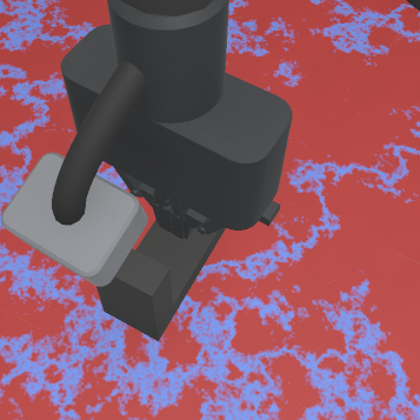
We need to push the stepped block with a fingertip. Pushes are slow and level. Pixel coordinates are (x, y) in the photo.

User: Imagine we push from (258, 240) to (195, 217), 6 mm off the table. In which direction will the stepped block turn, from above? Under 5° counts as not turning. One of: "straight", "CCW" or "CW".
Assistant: CCW

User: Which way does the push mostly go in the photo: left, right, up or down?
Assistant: left
